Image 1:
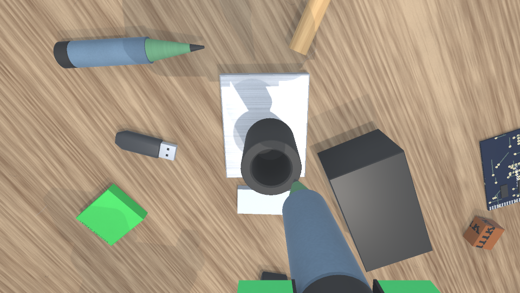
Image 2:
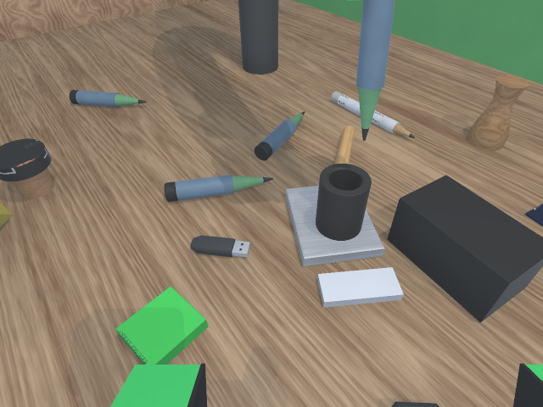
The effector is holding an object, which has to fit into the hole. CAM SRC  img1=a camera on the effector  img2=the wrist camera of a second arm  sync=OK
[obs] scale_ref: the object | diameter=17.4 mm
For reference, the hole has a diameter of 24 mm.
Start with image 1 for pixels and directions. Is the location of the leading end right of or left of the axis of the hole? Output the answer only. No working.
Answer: right
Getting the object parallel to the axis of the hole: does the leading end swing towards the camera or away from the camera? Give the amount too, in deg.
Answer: towards, 10°
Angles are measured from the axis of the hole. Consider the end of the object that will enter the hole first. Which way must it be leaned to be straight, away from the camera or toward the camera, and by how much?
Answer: Toward the camera, 10°
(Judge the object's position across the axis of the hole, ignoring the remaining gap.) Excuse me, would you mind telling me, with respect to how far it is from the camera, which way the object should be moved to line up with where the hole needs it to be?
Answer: Farther from the camera
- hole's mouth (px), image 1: [271, 168]
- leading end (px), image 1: [295, 180]
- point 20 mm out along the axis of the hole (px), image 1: [271, 185]
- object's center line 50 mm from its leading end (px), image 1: [309, 226]
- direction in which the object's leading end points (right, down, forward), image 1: [0.00, -0.21, 0.98]
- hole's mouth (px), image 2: [345, 178]
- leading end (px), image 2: [364, 140]
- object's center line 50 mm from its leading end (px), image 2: [372, 64]
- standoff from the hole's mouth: 27.1 mm
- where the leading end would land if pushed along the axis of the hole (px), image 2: [358, 171]
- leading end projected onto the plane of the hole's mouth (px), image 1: [290, 158]
